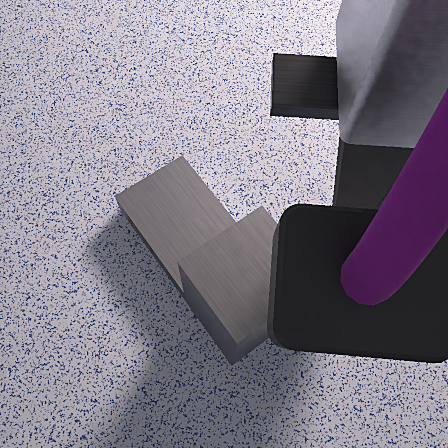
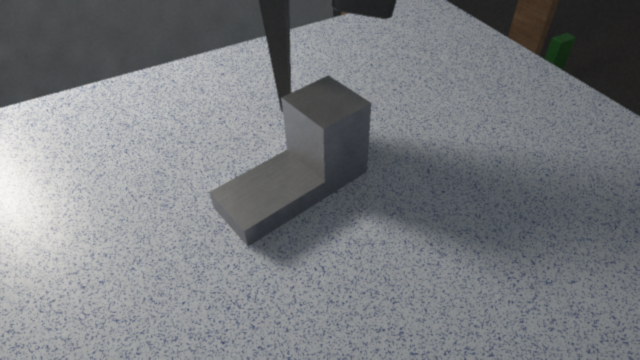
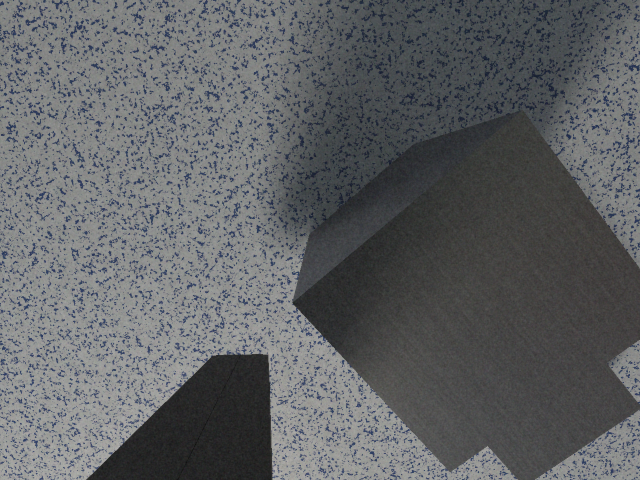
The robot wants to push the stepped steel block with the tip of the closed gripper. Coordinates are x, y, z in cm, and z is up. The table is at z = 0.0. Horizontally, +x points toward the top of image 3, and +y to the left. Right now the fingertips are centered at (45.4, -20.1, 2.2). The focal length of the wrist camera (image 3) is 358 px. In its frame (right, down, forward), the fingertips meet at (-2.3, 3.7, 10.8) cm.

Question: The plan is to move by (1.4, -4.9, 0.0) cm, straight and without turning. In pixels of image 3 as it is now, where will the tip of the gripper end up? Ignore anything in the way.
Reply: (408, 320)

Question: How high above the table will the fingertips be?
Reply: 2.2 cm

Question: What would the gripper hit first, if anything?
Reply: The stepped steel block
